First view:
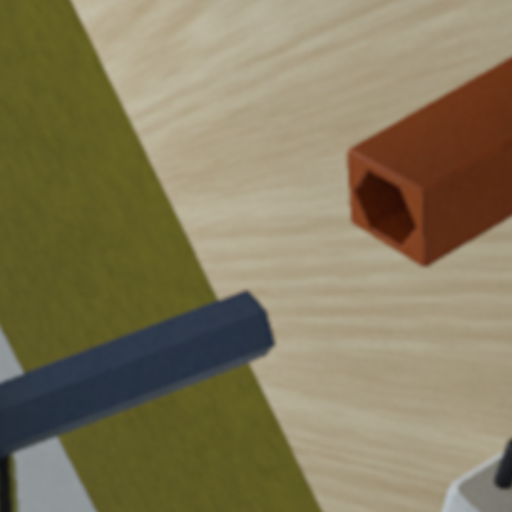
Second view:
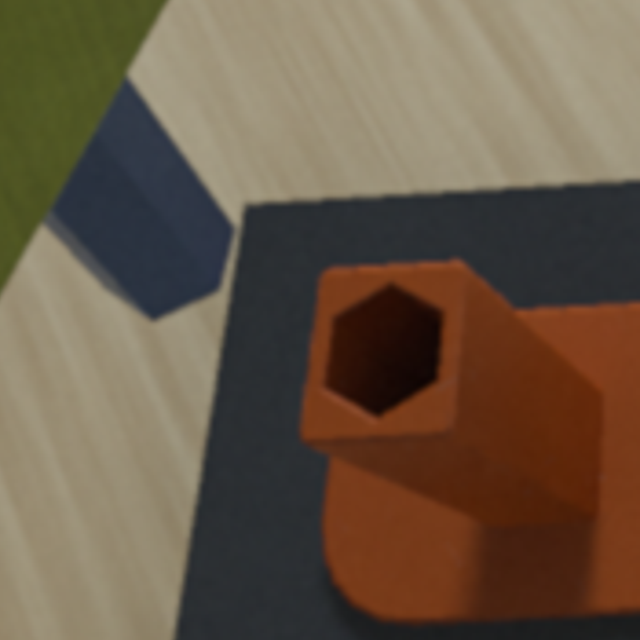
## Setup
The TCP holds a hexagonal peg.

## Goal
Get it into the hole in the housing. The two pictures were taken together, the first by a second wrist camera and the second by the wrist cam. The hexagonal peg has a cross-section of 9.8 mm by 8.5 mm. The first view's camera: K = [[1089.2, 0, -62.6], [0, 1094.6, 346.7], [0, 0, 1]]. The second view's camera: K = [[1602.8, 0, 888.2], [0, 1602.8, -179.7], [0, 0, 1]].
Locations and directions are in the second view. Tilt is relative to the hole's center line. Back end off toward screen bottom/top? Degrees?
Toward screen top, 7°
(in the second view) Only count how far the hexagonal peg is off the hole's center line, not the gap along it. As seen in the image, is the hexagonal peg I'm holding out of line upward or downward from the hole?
upward
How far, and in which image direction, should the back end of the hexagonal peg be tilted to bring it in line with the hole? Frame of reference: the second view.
5° to the left
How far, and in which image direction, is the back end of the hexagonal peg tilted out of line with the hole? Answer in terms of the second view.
5° to the right
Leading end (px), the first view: (257, 322)
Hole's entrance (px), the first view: (384, 209)
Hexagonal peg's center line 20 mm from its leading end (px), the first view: (122, 374)
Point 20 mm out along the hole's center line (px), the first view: (257, 282)
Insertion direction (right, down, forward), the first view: [0.86, -0.48, 0.14]
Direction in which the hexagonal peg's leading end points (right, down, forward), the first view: [0.93, -0.34, 0.10]
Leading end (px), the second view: (171, 258)
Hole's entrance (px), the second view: (383, 350)
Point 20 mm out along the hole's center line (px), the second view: (292, 291)
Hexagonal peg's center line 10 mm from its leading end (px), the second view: (125, 202)
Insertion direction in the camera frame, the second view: [0.06, 0.50, 0.86]
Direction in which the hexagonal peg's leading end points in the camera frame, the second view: [-0.03, 0.61, 0.79]
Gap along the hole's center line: 19.0 mm
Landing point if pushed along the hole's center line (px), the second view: (271, 317)
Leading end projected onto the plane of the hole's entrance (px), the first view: (370, 256)
